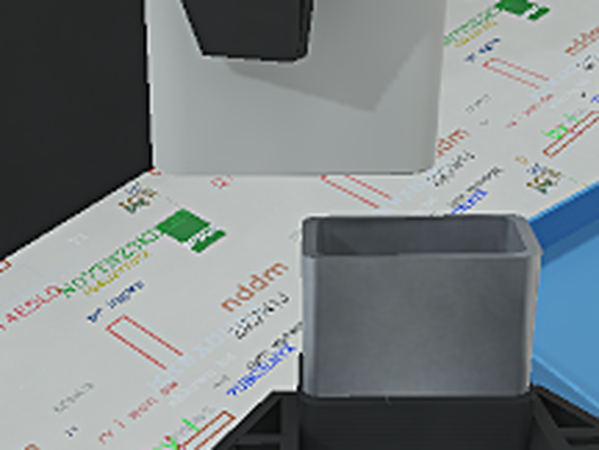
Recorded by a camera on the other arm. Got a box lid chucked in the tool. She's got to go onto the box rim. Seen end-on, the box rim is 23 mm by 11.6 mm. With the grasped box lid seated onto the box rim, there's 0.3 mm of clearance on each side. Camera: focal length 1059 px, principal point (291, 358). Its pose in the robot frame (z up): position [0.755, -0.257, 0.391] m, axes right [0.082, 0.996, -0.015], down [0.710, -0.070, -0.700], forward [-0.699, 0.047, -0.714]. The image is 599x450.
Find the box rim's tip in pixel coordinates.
(417, 235)

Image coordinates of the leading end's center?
(291, 152)

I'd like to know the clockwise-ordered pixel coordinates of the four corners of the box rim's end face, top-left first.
(302, 216), (524, 213), (545, 256), (300, 258)

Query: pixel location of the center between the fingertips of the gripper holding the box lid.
(315, 29)

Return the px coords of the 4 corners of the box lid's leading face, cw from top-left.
(157, 132), (412, 130), (442, 175), (151, 178)

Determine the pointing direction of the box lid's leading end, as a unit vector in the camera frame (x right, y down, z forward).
[-0.01, 0.89, 0.46]

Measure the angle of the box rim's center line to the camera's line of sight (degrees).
68.9 degrees

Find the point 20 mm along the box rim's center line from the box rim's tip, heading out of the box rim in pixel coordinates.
(425, 27)

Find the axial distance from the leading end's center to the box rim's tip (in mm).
7.8 mm

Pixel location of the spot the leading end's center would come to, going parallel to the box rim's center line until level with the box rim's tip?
(293, 227)

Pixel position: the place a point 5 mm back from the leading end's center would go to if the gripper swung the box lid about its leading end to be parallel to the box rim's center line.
(290, 101)

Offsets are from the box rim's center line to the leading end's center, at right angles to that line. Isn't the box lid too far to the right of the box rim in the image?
No

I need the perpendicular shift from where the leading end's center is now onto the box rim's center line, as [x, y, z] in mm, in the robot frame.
[3.6, 12.1, 0.9]

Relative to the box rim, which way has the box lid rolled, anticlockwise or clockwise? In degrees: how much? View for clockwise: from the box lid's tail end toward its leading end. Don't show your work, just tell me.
anticlockwise, 5.7 degrees

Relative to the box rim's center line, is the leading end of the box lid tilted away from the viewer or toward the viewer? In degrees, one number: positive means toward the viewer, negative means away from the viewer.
0.4

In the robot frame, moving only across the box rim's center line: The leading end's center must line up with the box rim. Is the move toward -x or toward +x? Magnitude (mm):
+x, 3.6 mm

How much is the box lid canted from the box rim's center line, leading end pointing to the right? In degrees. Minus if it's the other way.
-2.0

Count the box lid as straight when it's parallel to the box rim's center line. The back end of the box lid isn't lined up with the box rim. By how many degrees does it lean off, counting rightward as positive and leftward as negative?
+2.0°

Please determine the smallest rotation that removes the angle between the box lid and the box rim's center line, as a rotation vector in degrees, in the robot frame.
[2, 0, 1]

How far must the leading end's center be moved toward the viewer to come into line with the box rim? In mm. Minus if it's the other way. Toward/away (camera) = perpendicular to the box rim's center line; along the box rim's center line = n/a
2.1

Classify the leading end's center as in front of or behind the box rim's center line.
behind

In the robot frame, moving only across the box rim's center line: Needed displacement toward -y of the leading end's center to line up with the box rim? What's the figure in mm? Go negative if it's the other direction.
-12.1

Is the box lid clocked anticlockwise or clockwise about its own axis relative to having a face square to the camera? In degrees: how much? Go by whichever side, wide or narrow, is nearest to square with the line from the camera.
anticlockwise, 4.7 degrees
